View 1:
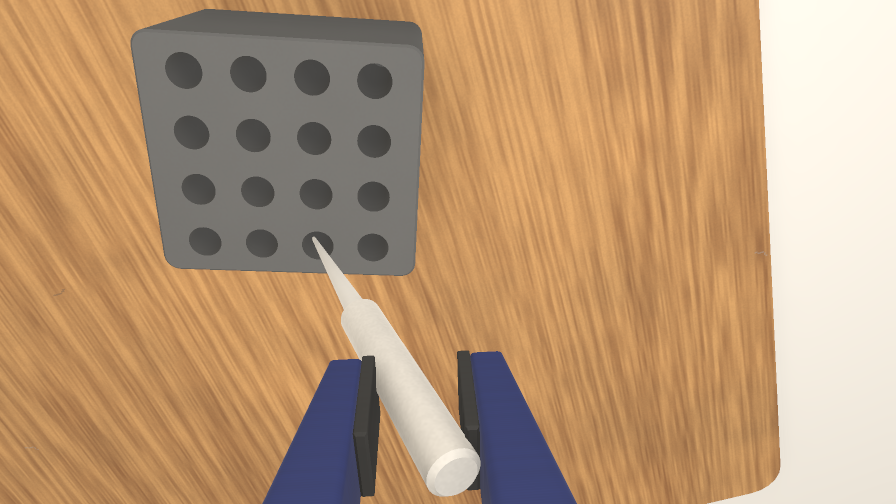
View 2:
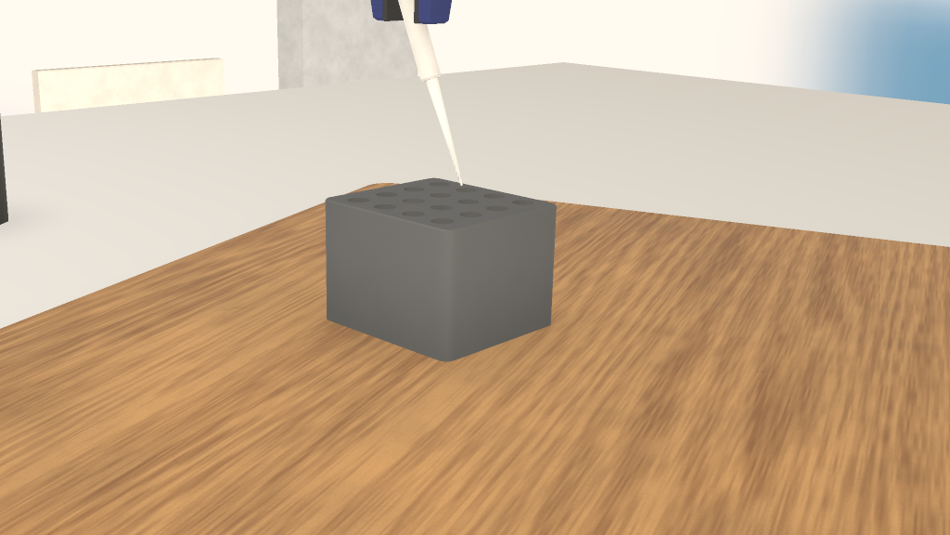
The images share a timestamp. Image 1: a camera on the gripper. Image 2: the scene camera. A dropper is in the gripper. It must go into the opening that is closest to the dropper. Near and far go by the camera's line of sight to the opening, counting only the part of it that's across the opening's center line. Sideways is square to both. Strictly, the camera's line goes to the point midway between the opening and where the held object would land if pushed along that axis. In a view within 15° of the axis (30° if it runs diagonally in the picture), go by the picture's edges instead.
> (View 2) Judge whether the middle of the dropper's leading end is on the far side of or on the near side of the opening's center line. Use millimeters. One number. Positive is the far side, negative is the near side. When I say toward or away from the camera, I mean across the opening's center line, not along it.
-3.3
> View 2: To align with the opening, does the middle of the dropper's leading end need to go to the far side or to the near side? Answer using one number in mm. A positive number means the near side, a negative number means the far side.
-3.3
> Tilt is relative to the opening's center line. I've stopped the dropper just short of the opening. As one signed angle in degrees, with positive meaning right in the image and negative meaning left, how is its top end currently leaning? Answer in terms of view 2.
-17°
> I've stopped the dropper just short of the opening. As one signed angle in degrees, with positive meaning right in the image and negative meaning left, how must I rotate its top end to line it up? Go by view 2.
17°
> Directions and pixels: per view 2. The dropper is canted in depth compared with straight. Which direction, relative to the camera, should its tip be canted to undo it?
Away from the camera
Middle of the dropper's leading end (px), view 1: (313, 238)
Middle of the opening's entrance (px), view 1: (317, 245)
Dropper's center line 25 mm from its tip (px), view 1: (333, 272)
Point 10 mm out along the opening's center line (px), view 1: (313, 260)
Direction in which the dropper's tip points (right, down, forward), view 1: [-0.40, -0.38, 0.83]
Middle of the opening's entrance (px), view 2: (466, 190)
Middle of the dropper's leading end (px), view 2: (461, 185)
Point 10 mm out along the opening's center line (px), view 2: (466, 168)
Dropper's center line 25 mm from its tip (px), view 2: (446, 132)
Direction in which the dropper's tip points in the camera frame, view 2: [0.27, 0.96, 0.08]
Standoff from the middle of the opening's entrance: 2.8 mm
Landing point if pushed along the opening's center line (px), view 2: (461, 191)
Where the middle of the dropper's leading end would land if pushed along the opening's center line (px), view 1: (315, 234)
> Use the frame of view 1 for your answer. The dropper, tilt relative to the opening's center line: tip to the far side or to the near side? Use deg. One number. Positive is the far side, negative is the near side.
+10
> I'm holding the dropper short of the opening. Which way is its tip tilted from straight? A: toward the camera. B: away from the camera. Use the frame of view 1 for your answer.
B
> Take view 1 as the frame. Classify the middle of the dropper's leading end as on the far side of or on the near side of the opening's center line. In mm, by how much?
3.4 mm to the near side
